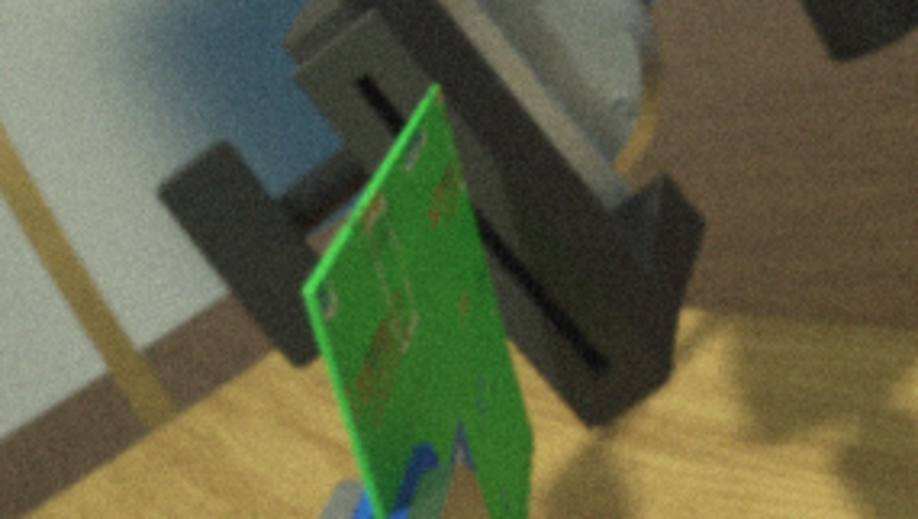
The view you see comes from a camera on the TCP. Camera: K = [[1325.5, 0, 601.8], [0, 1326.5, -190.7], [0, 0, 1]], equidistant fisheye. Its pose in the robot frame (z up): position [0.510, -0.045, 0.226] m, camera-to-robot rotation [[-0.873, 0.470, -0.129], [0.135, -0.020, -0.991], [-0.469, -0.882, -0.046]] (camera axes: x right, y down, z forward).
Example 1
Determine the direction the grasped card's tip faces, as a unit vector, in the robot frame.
[-0.10, -0.99, -0.06]
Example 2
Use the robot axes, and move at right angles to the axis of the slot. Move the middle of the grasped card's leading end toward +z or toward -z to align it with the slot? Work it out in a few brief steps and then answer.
Move to the right ≈ -1.7 mm, along [-0.70, 0.13, -0.70]
Move further from the camera ≈ -3.4 mm, along [0.70, -0.05, -0.71]
z: -1.7 × -0.7 + -3.4 × -0.71 = 3.6 mm
So: +z
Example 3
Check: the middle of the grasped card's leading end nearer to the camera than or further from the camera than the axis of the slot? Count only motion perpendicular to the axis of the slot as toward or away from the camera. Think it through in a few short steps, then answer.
Tip at (484, 269), slot at (483, 230)
Gap along the axis ≈ 6.1 mm
Pushed straight in, it lands at (488, 255)
Its miss has a component of 22.1 px further from the camera
Scale that way ≈ 6.52 px/mm
Offset = 22.1 / 6.52 = 3.4 mm
So: further
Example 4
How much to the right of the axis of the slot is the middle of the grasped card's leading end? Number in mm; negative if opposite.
1.7
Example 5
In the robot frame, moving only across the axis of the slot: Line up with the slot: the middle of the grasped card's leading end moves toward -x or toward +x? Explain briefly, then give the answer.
Move to the right ≈ -1.7 mm, along [-0.70, 0.13, -0.70]
Move further from the camera ≈ -3.4 mm, along [0.70, -0.05, -0.71]
x: -1.7 × -0.7 + -3.4 × 0.7 = -1.2 mm
So: -x
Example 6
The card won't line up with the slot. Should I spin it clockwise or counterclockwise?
Spin it 25° counterclockwise.
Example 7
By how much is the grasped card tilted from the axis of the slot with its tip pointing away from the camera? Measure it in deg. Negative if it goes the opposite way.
1
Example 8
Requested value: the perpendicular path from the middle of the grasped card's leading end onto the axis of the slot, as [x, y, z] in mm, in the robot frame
[-1.2, -0.1, 3.6]
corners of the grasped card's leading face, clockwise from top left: (435, 95), (441, 94), (532, 429), (526, 430)
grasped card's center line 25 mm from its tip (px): (469, 332)
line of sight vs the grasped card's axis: 19°
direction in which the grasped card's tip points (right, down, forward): [-0.01, 0.03, 1.00]
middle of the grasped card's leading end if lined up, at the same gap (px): (479, 243)
